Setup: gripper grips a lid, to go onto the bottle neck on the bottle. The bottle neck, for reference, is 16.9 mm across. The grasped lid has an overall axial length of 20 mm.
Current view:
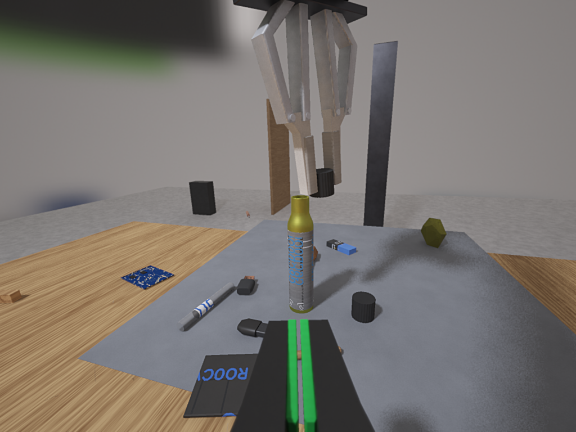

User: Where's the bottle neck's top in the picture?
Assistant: [300, 196]

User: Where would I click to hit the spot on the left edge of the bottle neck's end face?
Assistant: [290, 196]

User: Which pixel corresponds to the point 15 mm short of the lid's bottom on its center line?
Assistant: [320, 176]

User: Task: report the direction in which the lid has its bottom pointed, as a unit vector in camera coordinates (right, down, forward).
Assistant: [0.12, 0.93, 0.35]

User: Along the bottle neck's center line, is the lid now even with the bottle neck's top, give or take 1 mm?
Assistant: No

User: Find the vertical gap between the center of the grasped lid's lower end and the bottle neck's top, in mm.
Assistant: 5 mm

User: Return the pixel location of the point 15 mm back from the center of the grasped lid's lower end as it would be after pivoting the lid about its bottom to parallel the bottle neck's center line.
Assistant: [322, 176]

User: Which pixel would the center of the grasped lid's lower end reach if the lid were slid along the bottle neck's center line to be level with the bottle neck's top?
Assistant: [321, 199]

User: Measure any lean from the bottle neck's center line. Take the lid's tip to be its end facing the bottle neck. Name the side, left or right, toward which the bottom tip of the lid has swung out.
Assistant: right

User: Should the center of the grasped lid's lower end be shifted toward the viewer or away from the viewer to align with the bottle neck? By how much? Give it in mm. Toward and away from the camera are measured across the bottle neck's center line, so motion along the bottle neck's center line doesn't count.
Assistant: Hard to tell from this view: probably between 3 mm away and 23 mm away. I'd look again from closer, or from another side.

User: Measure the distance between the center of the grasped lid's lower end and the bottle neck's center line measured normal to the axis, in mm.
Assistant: 23 mm
